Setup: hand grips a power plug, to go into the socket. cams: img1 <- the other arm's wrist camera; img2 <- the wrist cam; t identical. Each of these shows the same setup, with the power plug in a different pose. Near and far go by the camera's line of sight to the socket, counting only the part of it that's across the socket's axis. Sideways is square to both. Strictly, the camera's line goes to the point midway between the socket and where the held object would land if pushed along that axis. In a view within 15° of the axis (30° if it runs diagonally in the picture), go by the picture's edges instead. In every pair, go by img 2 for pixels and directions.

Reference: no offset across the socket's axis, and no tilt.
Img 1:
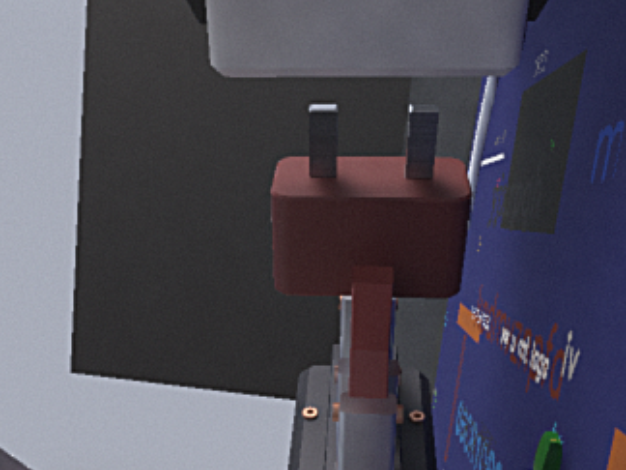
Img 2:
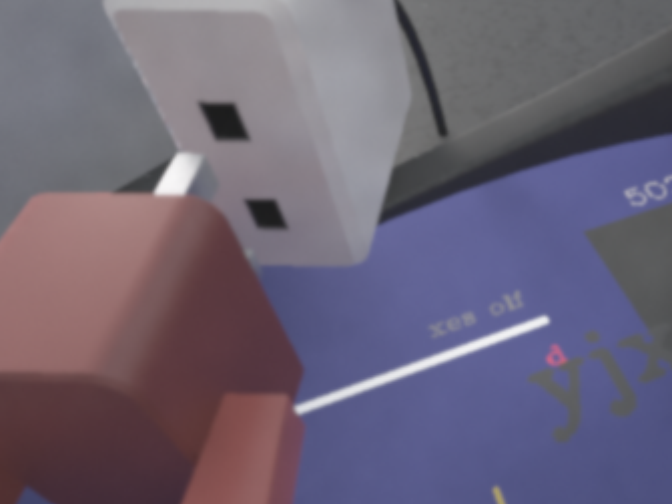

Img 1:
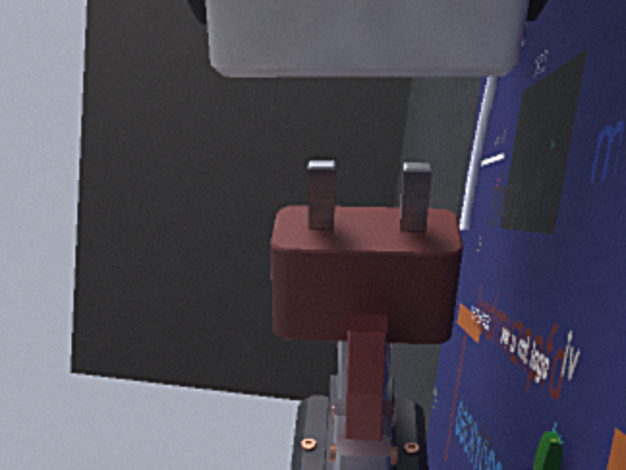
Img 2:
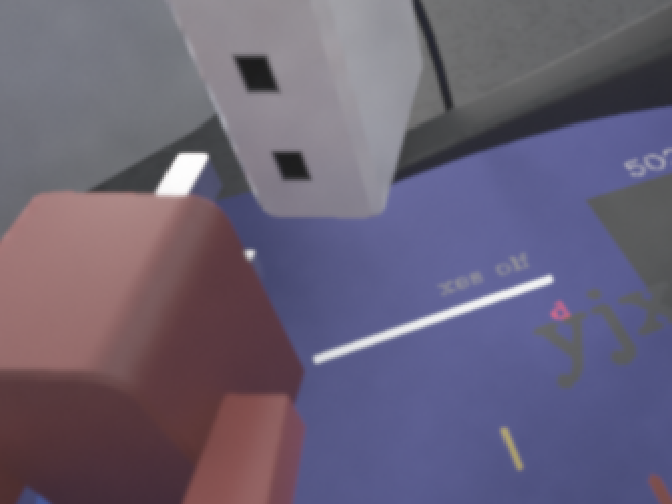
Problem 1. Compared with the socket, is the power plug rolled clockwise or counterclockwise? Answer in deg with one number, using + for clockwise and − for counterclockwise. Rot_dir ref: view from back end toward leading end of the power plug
0
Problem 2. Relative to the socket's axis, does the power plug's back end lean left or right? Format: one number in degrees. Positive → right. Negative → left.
0
